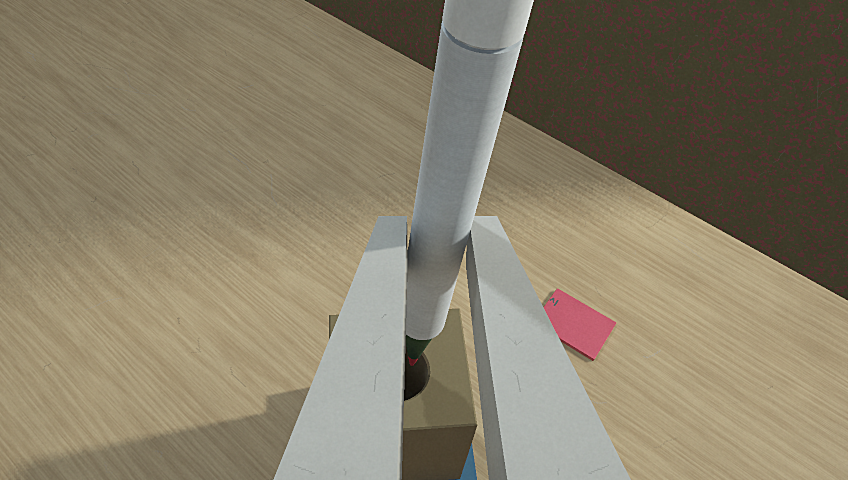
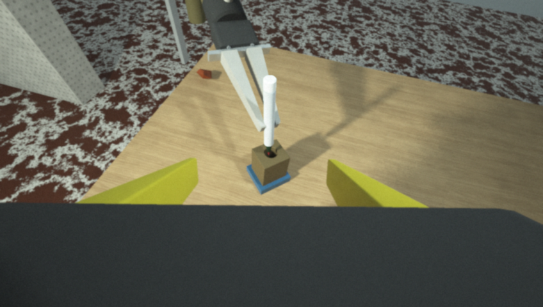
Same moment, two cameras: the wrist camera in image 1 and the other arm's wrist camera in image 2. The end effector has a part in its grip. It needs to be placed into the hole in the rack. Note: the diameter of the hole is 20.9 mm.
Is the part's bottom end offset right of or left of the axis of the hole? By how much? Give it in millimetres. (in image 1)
Right, 5.1 mm
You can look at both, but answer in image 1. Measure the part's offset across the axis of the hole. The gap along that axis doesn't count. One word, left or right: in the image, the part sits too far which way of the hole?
right
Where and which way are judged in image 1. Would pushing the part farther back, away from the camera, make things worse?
Yes
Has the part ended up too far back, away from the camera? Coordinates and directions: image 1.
Yes
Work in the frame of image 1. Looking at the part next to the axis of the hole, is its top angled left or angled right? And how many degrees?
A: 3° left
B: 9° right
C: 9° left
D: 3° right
D
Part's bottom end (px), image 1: x=411, y=363
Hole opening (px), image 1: x=395, y=370
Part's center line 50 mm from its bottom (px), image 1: x=430, y=278
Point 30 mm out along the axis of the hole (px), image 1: x=397, y=323
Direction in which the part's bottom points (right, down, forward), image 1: [-0.10, 0.60, 0.79]
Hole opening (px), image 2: x=271, y=152
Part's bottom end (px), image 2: x=268, y=154
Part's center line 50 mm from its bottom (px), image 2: x=269, y=133
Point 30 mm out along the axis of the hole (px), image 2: x=272, y=139
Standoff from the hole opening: 0.2 mm
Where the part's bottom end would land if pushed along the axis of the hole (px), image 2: x=268, y=154
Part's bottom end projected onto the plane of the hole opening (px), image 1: x=411, y=364
